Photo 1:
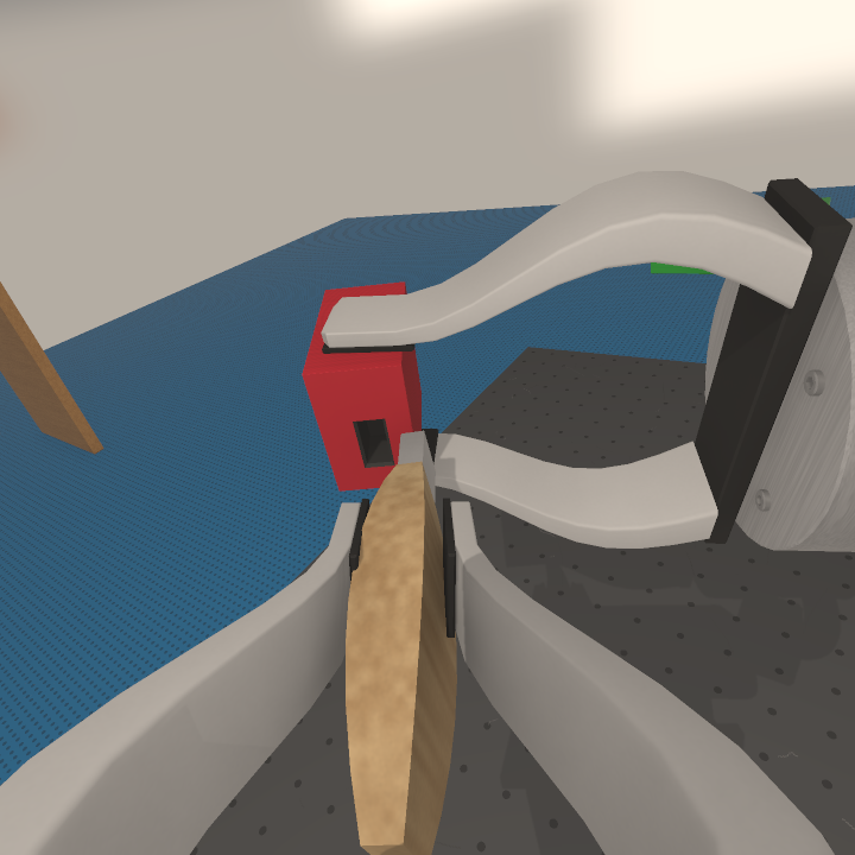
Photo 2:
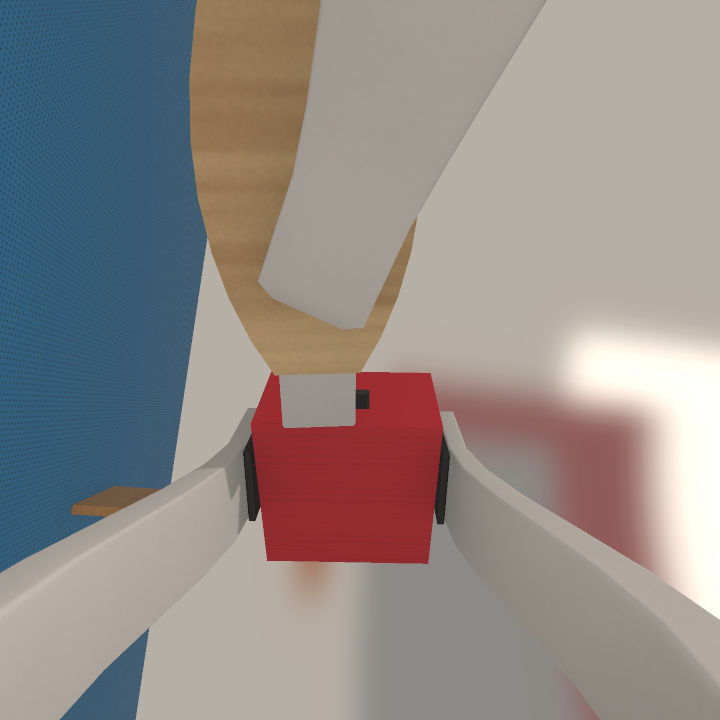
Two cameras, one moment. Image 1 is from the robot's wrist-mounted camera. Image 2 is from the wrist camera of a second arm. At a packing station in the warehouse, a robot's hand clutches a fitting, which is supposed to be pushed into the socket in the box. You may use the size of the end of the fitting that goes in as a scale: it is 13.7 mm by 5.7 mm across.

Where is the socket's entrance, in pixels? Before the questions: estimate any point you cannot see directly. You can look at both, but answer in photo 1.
(374, 444)
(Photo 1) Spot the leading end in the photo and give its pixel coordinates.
(418, 451)
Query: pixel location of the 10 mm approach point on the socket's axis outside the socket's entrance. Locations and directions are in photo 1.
(371, 473)
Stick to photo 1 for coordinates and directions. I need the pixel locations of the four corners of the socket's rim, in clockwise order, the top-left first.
(356, 423), (382, 421), (391, 463), (367, 465)
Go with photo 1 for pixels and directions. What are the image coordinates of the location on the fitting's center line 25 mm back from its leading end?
(414, 534)
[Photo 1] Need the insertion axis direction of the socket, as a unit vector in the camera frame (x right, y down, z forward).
[-0.02, -0.65, 0.76]
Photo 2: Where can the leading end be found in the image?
(319, 419)
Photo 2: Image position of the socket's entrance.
(333, 398)
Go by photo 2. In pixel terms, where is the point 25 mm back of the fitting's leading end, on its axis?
(315, 296)
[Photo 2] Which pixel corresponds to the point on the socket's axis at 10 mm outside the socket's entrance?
(332, 357)
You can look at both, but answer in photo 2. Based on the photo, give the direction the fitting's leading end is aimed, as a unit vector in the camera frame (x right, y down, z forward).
[-0.01, 0.91, 0.42]
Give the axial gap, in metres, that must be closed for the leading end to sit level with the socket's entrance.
0.002 m
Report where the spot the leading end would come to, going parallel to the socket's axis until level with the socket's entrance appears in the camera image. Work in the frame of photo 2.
(319, 427)
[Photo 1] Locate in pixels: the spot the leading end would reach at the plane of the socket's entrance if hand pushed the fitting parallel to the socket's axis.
(418, 446)
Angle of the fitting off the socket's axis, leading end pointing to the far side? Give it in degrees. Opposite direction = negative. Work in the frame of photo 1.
0
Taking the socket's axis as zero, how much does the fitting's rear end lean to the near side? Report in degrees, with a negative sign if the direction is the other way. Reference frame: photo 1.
0
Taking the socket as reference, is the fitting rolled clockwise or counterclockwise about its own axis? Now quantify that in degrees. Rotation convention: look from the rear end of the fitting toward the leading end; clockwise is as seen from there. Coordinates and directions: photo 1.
6 degrees counterclockwise
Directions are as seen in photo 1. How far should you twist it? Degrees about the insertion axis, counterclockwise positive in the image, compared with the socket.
-6
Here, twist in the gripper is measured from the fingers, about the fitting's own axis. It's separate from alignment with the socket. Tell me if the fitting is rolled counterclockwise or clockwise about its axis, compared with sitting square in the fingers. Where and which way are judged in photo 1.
counterclockwise
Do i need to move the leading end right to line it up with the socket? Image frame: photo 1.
no
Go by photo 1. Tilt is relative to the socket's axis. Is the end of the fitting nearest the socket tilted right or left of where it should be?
right
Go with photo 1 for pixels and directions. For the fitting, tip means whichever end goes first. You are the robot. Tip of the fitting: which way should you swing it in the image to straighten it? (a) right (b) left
b
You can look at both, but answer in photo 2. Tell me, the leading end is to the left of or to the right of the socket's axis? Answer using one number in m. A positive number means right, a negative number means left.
-0.003
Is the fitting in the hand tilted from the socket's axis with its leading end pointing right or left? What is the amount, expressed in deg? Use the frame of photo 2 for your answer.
0 degrees
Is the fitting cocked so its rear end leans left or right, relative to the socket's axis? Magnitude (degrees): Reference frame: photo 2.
0 degrees
